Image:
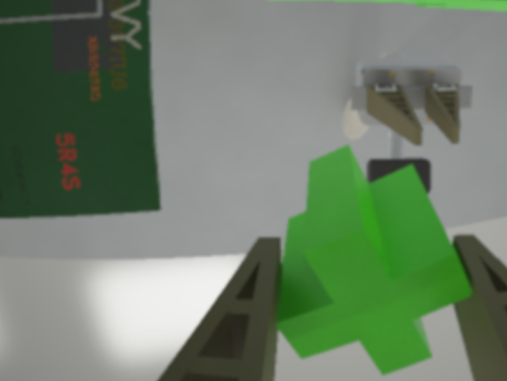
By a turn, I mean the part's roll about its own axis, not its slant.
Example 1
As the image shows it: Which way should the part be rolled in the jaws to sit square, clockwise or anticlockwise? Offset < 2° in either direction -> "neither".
Clockwise

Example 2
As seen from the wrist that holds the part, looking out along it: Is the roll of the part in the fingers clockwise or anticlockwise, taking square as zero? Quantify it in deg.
Anticlockwise, 26°

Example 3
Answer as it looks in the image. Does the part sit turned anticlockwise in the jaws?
Yes

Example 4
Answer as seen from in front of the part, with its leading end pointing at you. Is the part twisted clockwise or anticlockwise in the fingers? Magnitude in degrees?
Clockwise, 26°
